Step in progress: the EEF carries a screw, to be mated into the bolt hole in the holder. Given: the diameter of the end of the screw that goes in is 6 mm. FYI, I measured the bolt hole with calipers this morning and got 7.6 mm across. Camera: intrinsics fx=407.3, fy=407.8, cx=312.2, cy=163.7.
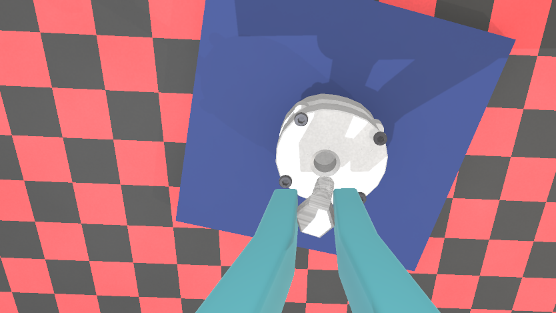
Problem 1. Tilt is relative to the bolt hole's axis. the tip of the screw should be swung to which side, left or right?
left
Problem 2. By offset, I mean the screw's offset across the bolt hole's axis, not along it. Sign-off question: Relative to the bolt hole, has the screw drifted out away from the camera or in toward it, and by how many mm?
Out away from the camera, 3 mm
